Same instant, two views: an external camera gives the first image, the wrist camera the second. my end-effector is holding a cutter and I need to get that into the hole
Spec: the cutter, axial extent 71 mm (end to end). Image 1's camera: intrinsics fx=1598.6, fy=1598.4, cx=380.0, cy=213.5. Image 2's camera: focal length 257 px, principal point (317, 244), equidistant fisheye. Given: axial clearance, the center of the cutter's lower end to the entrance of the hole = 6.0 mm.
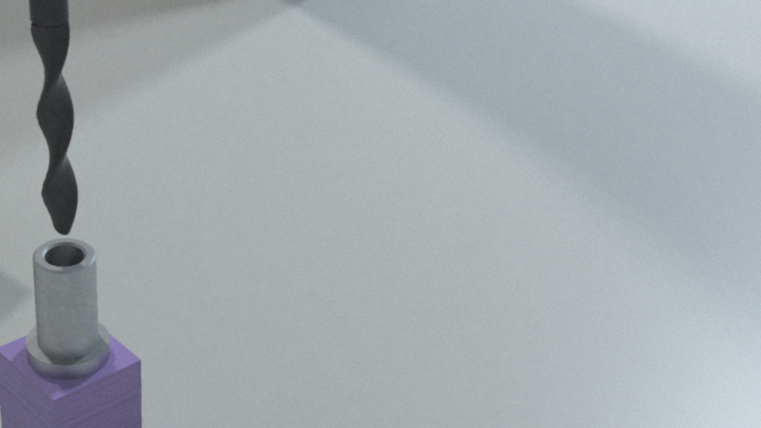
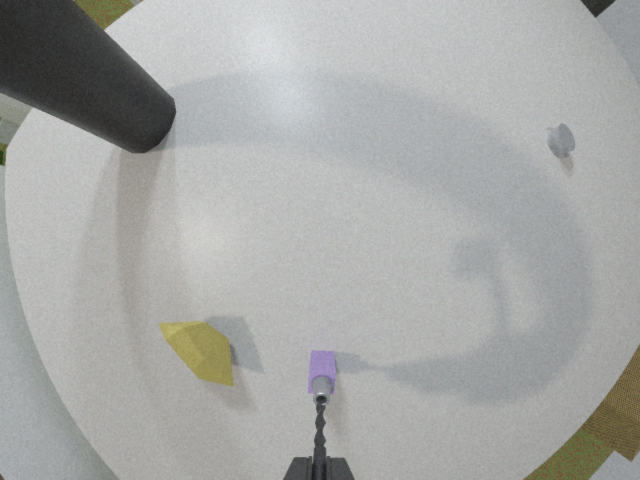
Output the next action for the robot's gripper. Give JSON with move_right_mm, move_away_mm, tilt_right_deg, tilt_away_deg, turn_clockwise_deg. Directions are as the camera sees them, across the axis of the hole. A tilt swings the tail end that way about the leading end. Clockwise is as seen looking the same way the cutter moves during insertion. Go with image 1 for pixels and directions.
{"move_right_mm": 0.3, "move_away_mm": 0.0, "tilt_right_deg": 1, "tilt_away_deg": 0, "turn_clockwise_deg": 0}
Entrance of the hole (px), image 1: (64, 254)
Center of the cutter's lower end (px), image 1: (61, 225)
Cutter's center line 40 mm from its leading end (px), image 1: (49, 15)
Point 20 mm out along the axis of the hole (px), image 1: (60, 155)
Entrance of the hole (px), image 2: (321, 400)
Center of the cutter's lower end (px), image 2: (321, 405)
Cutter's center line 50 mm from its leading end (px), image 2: (319, 464)
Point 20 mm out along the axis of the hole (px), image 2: (321, 418)
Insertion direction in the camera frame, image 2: [0.02, 0.01, 1.00]
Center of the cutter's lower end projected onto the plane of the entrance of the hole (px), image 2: (321, 400)
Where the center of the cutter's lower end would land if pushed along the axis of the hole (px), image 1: (62, 254)
